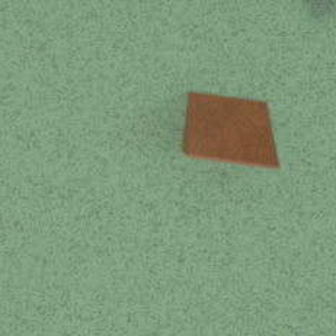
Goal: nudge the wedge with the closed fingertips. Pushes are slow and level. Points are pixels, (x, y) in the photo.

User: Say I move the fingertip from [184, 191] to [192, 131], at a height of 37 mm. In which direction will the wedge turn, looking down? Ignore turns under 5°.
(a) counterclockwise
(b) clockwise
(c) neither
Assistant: b
